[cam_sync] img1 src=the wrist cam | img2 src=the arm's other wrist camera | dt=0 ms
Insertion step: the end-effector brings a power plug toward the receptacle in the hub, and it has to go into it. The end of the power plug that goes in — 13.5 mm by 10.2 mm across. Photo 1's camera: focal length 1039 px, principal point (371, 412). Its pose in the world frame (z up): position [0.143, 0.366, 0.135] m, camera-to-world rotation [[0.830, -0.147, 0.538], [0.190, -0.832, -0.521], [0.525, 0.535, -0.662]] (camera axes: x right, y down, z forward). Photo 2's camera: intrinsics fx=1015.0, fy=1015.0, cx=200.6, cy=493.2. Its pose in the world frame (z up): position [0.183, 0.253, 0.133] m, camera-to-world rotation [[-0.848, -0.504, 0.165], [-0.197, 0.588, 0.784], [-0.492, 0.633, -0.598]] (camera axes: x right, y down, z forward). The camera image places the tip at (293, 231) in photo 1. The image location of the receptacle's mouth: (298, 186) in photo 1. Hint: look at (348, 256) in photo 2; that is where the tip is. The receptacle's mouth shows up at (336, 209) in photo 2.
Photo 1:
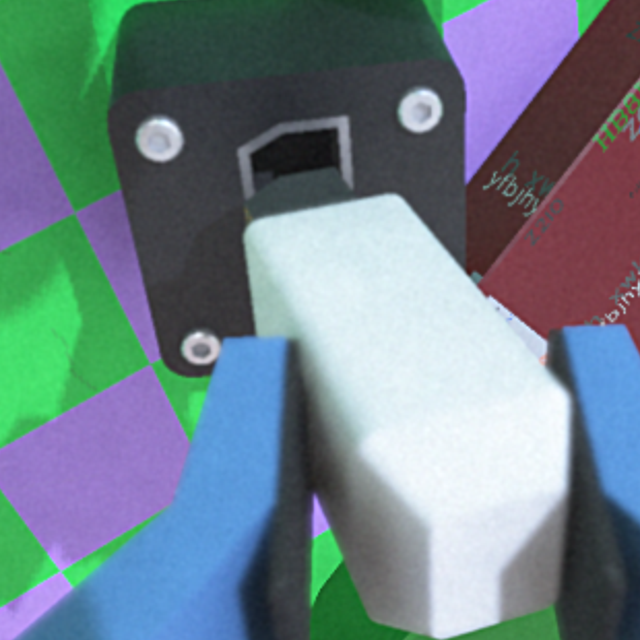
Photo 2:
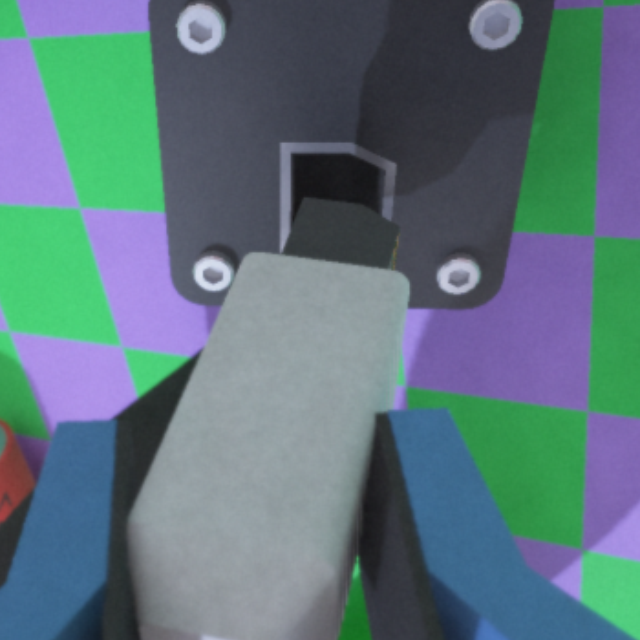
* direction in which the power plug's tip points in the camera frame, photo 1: [-0.32, -0.56, 0.76]
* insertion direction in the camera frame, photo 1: [-0.14, -0.64, 0.75]
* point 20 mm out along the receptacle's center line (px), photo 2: (334, 309)
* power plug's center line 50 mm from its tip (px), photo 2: (224, 631)
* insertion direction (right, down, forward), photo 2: [0.10, -0.71, 0.70]
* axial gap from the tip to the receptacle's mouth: 1.01 cm
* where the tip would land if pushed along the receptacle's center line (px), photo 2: (348, 209)
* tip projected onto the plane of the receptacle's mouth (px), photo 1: (286, 187)

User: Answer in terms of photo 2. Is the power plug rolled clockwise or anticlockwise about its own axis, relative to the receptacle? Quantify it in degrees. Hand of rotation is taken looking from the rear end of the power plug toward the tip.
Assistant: clockwise, 1°

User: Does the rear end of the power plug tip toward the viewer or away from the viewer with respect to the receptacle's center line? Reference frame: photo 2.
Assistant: away

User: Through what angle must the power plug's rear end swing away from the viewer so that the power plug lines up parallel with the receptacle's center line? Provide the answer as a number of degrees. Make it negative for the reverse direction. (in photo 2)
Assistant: -3

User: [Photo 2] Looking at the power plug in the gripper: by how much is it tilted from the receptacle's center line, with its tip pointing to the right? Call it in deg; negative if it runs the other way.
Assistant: 11

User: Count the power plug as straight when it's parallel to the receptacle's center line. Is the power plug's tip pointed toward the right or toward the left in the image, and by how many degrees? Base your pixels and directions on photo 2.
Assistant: Toward the right, 11°

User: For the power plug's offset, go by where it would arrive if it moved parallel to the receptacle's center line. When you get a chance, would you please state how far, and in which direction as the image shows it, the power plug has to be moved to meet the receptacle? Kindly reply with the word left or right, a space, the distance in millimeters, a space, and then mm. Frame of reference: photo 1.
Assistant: right 1.4 mm

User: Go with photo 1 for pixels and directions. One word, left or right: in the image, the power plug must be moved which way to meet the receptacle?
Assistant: right
